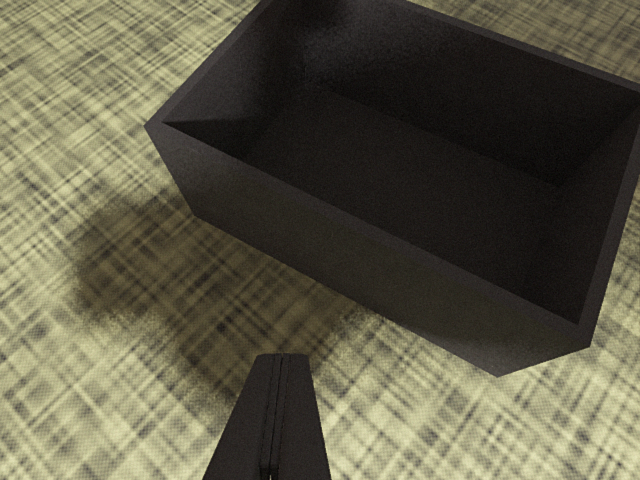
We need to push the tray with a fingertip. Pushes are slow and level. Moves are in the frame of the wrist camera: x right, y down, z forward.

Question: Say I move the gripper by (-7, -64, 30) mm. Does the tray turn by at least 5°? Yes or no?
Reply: Yes

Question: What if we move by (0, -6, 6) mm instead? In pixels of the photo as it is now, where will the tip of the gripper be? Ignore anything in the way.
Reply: (284, 333)

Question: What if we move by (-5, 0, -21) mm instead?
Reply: (253, 384)

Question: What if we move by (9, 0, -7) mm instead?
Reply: (316, 367)

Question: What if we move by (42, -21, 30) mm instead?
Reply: (411, 273)

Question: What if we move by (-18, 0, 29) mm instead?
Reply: (237, 335)
